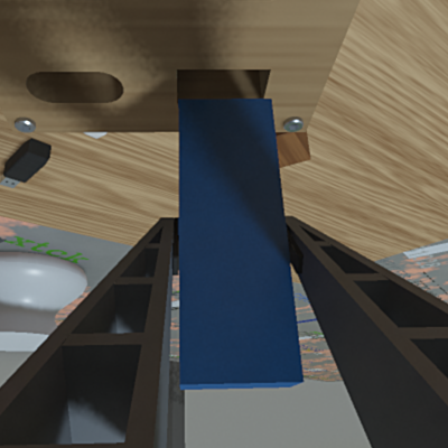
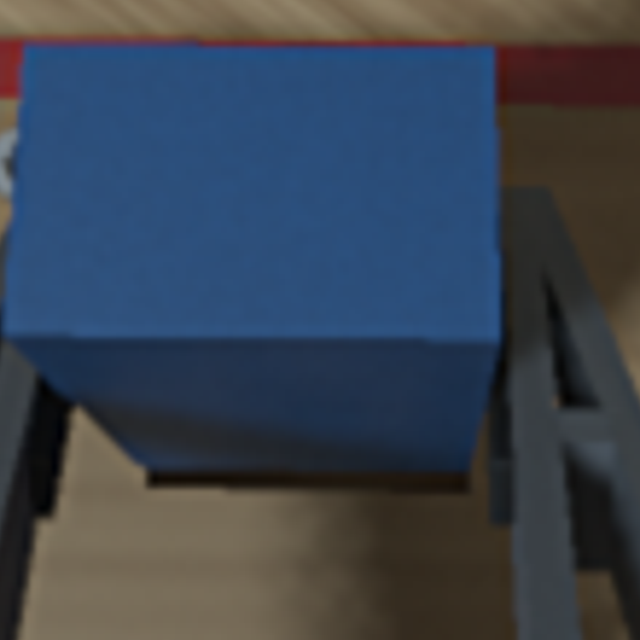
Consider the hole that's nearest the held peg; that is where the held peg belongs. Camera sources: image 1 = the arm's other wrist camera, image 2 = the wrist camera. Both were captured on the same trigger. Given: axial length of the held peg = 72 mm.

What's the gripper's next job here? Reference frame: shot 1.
It's lined up and straight, so push it straight in.
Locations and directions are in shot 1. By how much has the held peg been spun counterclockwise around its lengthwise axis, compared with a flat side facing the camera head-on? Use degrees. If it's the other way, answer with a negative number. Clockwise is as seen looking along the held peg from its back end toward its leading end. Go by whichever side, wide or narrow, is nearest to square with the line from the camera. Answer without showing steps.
-6
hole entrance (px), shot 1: [221, 88]
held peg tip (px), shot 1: [223, 115]
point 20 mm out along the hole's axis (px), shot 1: [225, 146]
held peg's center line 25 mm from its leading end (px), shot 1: [227, 193]
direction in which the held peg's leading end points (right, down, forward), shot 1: [-0.02, -0.90, 0.43]
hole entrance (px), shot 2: [310, 385]
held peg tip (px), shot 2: [305, 366]
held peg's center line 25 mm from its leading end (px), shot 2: [292, 319]
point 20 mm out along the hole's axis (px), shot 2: [300, 352]
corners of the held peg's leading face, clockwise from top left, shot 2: [149, 266], [466, 269], [469, 471], [139, 468]
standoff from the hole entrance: 9.5 mm
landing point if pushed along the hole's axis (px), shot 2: [310, 382]
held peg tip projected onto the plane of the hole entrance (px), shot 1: [221, 88]
